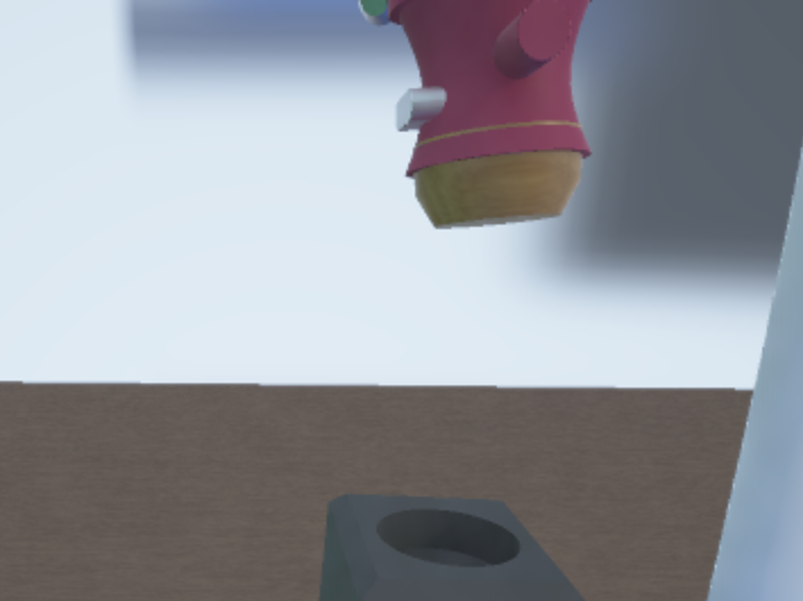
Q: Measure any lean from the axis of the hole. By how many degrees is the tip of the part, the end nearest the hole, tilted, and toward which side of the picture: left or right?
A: 10° to the right
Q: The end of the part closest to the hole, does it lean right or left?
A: It leans right.
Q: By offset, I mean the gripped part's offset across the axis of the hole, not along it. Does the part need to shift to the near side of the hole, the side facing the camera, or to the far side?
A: near
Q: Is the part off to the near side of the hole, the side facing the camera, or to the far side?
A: far
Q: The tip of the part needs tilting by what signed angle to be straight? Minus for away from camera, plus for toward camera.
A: -5°
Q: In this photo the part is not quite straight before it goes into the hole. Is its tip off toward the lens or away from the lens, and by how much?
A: Toward the lens, 5°
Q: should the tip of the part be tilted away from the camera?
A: yes
